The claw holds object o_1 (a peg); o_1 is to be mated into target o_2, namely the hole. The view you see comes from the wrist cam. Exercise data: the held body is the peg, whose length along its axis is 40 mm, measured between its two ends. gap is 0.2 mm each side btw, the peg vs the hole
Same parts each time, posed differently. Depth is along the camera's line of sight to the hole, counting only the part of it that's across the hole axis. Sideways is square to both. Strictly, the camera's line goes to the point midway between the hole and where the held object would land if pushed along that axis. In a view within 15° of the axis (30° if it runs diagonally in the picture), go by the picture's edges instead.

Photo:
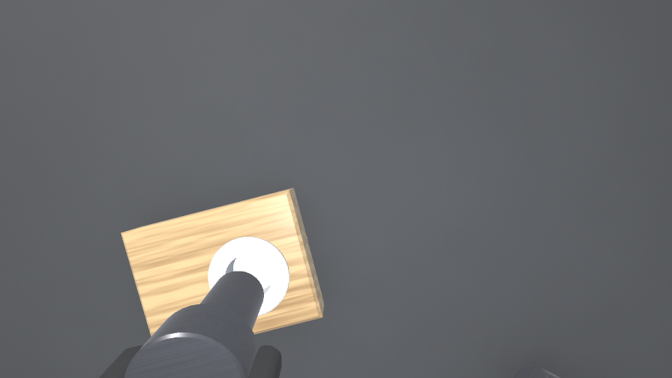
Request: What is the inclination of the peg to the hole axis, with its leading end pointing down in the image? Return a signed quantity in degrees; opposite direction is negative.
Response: -3

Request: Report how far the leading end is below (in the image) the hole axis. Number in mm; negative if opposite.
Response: +2

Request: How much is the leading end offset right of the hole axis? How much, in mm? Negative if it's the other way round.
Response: 0

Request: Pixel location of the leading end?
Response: (238, 295)

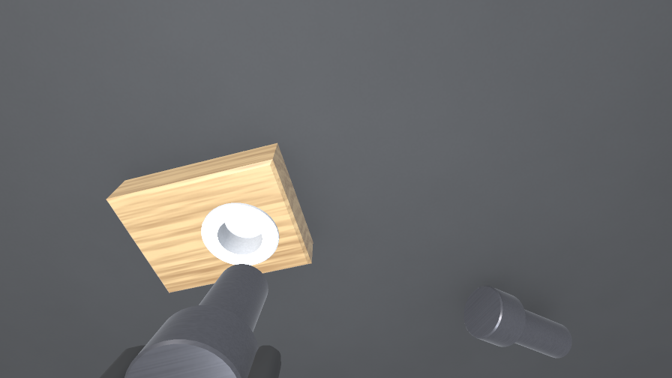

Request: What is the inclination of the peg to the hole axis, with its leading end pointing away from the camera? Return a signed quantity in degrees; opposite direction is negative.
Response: +18

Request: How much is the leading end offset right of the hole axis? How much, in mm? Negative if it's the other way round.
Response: +5

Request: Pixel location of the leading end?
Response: (243, 287)
